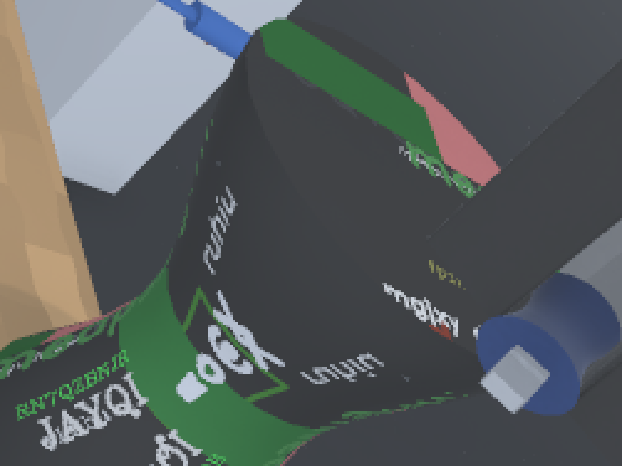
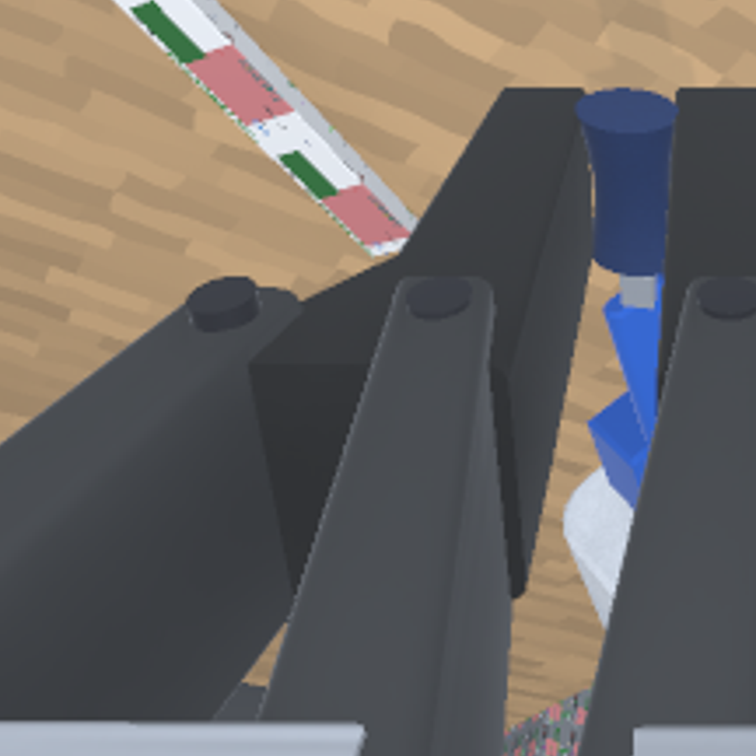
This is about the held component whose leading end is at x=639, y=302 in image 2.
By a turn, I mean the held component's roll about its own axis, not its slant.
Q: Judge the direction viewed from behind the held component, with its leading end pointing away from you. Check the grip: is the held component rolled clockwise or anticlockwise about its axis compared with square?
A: clockwise
